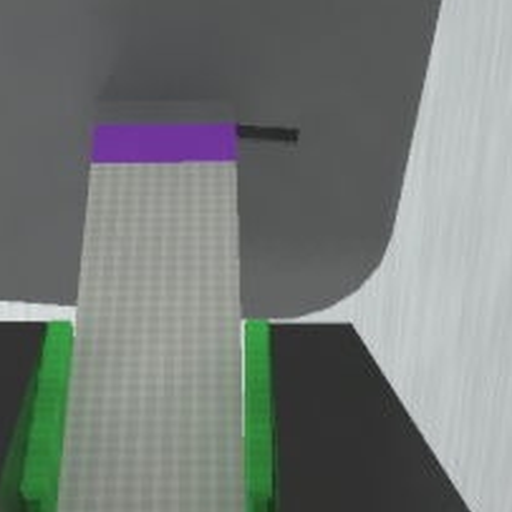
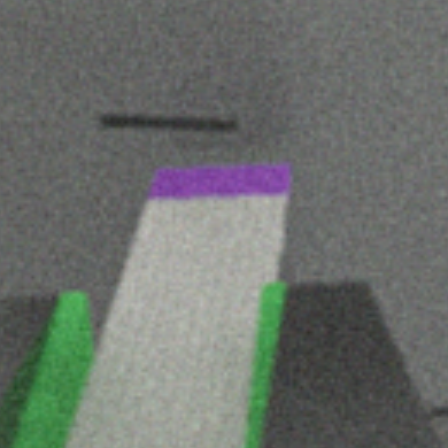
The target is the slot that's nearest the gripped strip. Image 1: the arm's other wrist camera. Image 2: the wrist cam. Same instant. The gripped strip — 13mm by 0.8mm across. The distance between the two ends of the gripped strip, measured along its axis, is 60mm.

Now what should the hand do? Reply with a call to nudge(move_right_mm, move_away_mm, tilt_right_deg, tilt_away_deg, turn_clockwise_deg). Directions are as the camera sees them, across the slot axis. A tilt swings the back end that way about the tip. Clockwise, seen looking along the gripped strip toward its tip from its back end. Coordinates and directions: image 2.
nudge(-6.6, -1.4, 1, 2, 6)
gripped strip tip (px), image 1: (165, 104)
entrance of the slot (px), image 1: (228, 131)
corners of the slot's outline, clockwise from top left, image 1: (158, 119), (299, 131), (297, 143), (157, 132)
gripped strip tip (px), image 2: (228, 152)
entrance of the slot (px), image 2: (167, 124)
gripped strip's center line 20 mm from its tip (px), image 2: (204, 256)
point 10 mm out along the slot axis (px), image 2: (152, 175)
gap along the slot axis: 0.2 mm
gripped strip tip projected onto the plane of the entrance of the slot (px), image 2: (228, 151)
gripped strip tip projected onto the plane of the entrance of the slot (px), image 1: (165, 103)
